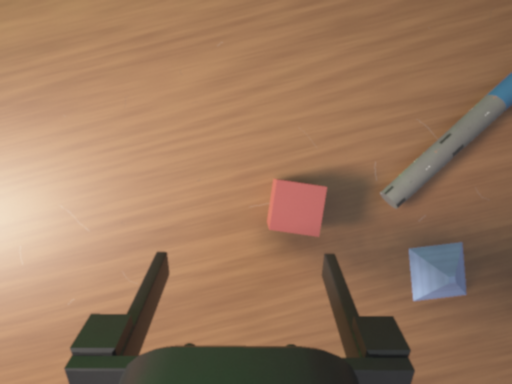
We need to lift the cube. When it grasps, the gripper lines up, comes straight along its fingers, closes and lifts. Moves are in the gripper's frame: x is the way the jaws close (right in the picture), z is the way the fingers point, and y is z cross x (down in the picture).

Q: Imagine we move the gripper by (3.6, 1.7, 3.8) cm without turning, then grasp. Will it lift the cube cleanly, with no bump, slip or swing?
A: No.

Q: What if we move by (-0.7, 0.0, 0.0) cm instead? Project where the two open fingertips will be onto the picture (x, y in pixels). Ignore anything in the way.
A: (157, 261) and (310, 263)

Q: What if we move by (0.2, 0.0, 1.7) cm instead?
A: (179, 245) and (320, 246)

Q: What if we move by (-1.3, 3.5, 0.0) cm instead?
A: (153, 308) and (295, 309)

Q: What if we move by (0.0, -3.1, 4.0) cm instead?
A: (179, 185) and (315, 187)

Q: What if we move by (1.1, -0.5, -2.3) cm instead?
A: (180, 280) and (354, 281)

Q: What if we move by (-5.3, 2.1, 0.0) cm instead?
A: (83, 289) and (231, 290)
